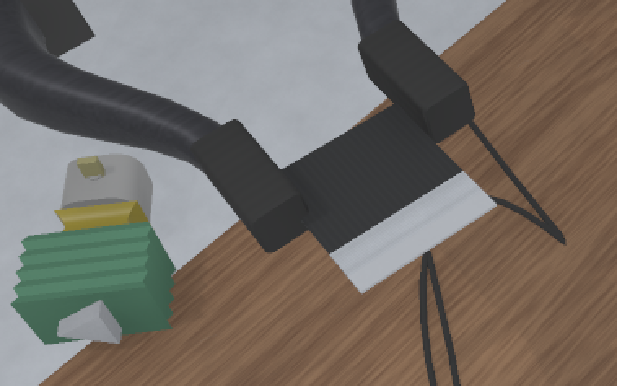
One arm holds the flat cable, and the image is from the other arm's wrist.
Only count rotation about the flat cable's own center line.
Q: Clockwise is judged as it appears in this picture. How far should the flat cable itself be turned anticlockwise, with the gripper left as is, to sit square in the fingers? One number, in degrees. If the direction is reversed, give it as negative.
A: 3
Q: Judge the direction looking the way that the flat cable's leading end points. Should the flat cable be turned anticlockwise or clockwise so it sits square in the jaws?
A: Clockwise
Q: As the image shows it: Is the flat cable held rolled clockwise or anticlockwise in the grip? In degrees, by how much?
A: Clockwise, 3°
